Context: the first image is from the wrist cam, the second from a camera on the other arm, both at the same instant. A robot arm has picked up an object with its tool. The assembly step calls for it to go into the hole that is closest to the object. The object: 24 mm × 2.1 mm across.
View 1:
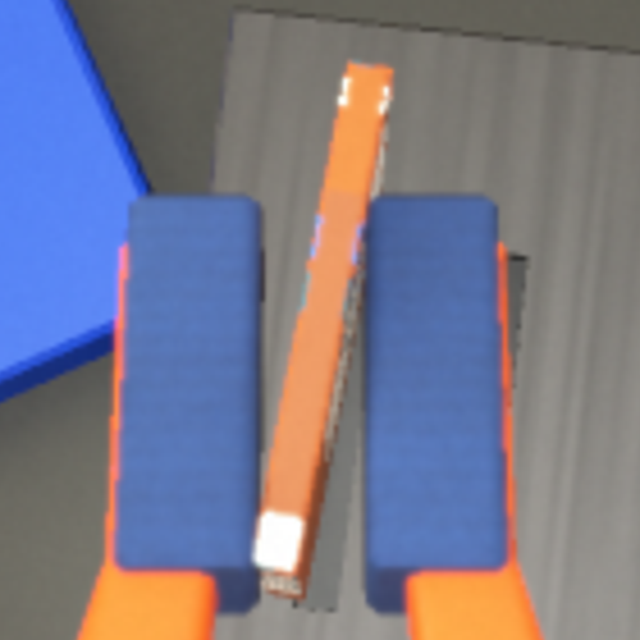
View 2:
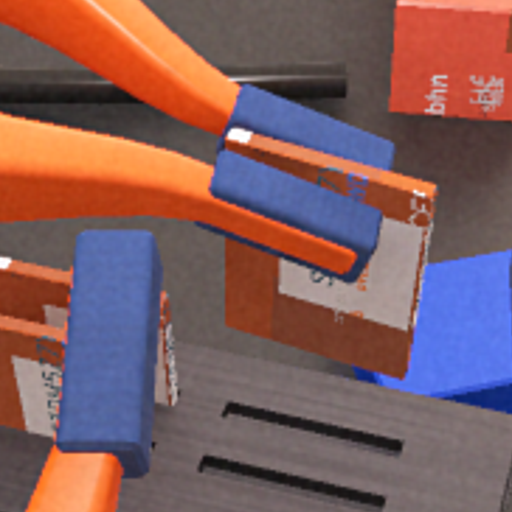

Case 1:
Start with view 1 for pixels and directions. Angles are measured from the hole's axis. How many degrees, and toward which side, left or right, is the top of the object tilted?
3 degrees, right
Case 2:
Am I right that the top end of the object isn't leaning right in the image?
No
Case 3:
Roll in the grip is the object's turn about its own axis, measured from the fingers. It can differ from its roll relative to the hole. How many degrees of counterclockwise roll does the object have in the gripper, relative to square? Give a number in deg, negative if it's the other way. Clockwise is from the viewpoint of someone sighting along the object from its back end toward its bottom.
-11
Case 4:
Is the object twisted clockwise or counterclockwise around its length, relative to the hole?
clockwise
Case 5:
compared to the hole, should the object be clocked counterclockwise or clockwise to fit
counterclockwise
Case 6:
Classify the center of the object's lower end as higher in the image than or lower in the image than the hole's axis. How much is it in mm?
0.3 mm higher
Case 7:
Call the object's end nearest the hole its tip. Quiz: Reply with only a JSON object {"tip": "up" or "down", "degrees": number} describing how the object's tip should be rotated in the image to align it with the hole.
{"tip": "up", "degrees": 3}
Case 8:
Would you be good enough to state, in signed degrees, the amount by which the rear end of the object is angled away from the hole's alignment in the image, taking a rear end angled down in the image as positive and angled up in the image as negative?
-3°
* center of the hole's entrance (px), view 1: (337, 421)
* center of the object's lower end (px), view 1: (325, 398)
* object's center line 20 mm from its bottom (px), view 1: (323, 350)
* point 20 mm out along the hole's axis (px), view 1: (320, 398)
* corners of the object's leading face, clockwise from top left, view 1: (345, 200), (379, 207), (304, 601), (269, 594)
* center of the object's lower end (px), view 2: (315, 348)
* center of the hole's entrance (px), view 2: (312, 429)
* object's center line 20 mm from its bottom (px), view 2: (324, 237)
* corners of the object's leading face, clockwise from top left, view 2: (230, 315), (408, 370), (403, 382), (224, 326)
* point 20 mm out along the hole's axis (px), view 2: (314, 325)
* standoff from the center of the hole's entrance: 16.0 mm
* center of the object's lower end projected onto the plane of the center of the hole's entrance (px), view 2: (314, 429)
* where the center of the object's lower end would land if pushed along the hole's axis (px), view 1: (338, 417)
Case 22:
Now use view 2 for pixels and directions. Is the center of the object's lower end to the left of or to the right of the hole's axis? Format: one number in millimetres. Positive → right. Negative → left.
0.3
